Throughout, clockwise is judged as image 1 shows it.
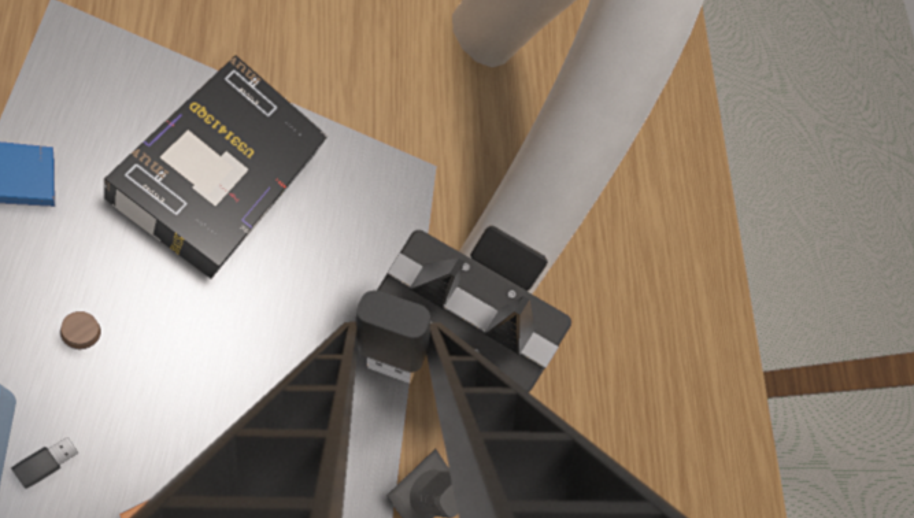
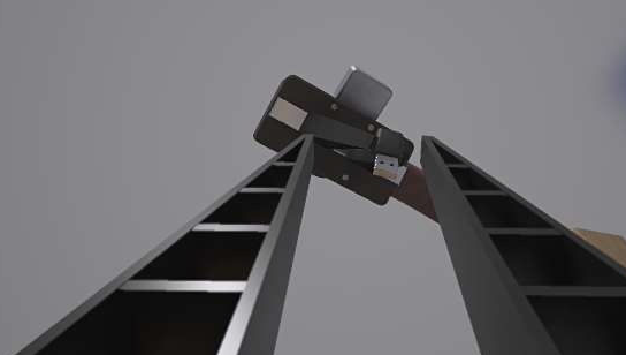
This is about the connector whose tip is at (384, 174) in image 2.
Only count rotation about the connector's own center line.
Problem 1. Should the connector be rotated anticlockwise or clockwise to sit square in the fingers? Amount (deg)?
21° anticlockwise
